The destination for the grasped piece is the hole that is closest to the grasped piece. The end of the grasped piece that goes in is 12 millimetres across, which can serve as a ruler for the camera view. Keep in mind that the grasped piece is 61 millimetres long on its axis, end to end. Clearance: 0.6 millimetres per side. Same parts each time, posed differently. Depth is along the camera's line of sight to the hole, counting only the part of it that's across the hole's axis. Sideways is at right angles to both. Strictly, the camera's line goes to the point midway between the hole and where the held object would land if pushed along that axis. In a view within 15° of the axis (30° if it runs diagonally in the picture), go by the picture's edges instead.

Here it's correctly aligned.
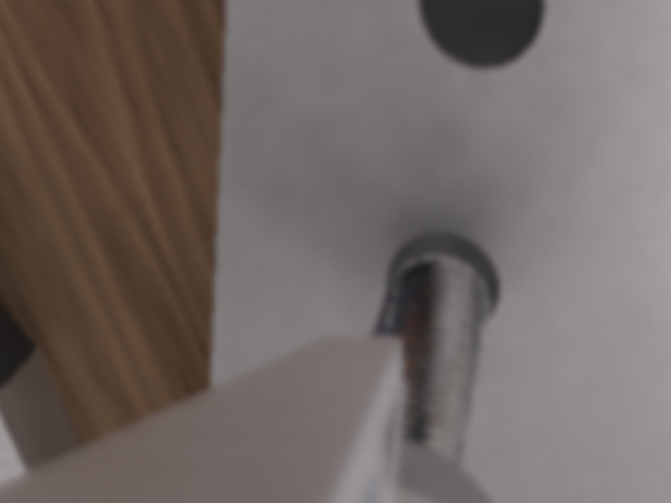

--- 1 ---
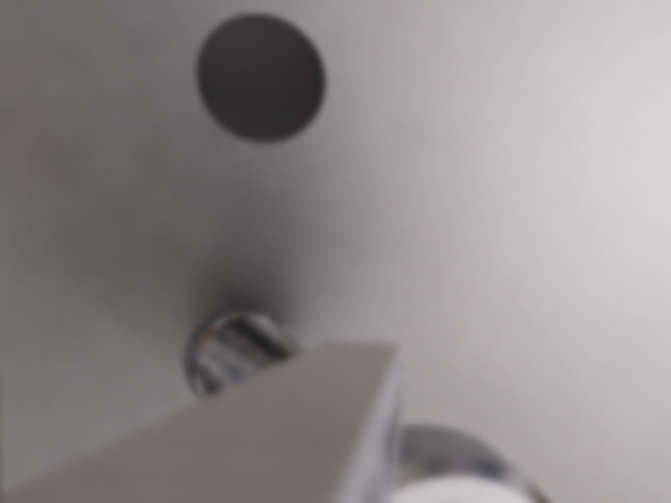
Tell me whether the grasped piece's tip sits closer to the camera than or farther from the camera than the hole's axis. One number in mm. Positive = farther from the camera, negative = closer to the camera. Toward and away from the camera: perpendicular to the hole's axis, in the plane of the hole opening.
-1.6

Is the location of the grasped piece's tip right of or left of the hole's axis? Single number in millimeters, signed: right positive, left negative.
0.2

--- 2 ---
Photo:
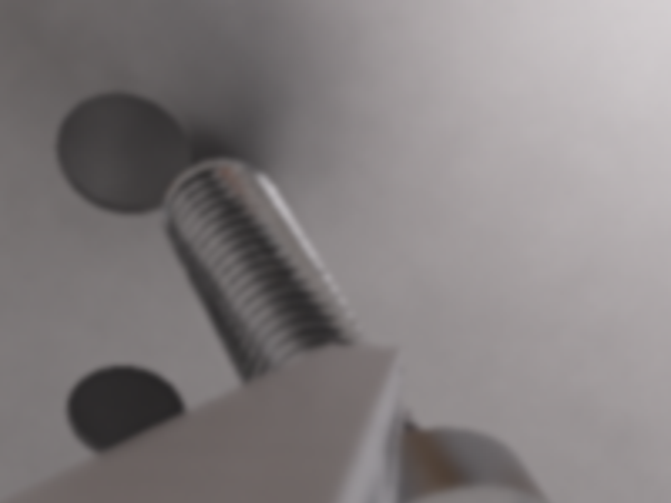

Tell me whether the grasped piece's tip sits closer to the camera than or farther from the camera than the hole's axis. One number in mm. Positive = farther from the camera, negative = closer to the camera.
2.8

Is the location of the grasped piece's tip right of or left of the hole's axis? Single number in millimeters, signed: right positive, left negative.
9.3

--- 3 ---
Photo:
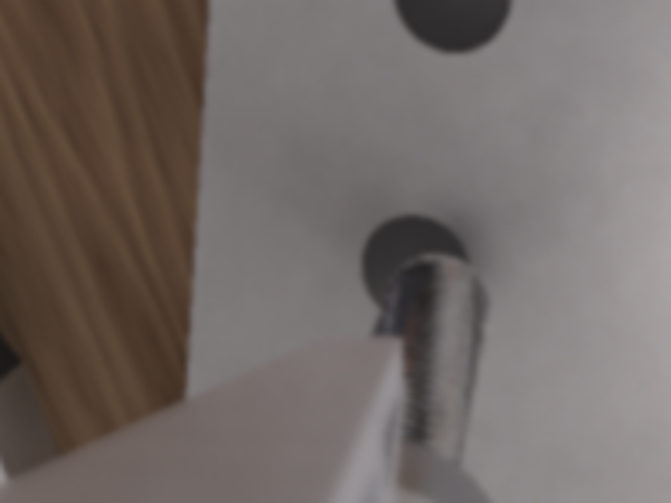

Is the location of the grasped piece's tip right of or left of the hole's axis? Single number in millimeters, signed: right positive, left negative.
3.9

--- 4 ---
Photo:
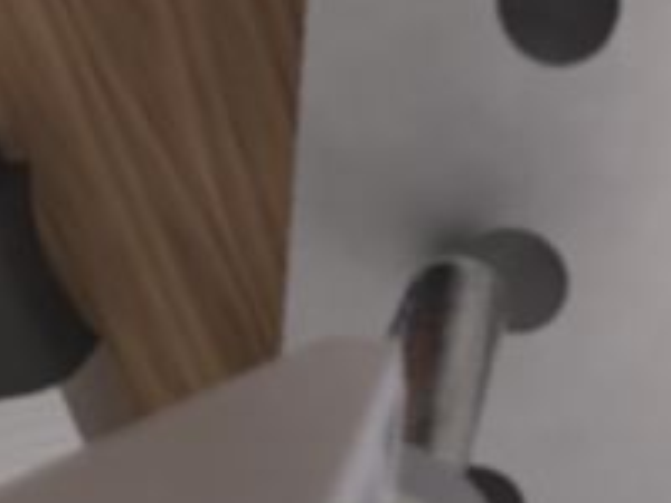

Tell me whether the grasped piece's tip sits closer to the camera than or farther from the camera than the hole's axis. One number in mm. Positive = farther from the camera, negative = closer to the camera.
1.6

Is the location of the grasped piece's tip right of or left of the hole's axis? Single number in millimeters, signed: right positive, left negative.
-5.4

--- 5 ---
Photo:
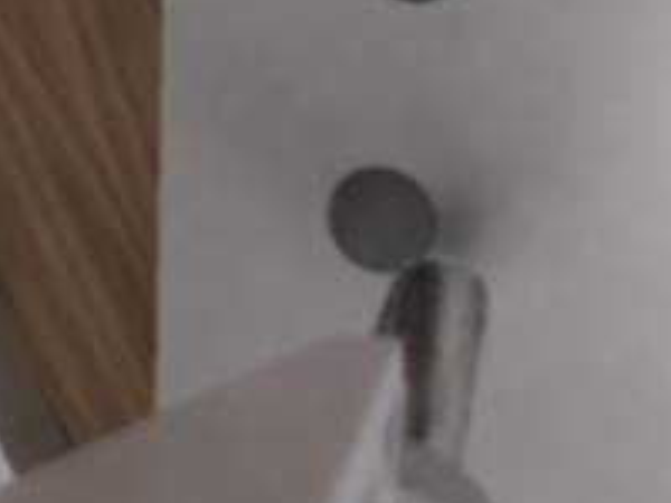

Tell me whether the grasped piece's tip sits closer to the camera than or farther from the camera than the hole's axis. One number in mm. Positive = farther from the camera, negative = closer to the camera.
1.8

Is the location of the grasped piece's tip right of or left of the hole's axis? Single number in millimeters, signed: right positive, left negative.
9.2

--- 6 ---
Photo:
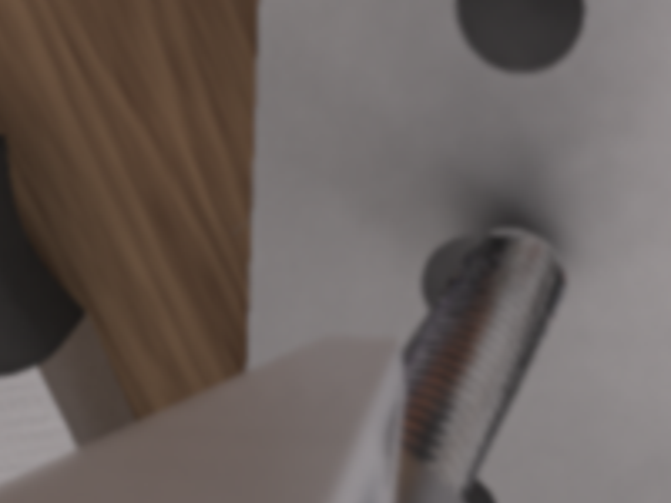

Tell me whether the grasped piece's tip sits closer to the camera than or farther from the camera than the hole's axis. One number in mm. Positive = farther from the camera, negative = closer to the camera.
-4.1

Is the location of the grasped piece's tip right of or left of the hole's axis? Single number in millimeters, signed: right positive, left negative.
3.6

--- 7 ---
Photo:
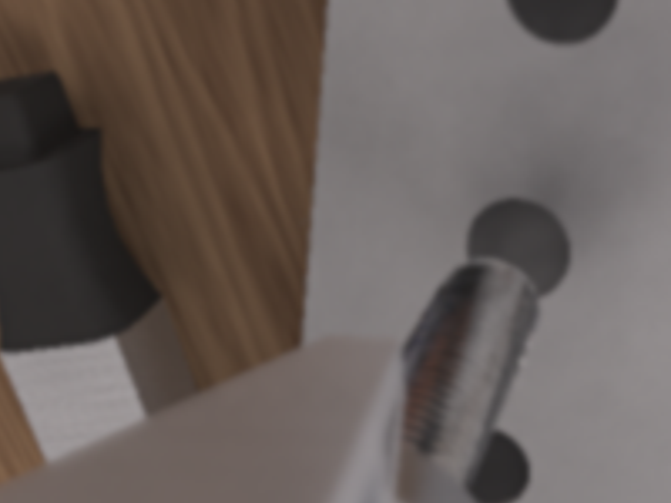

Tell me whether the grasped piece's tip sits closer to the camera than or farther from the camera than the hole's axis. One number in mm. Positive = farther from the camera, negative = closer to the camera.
0.3
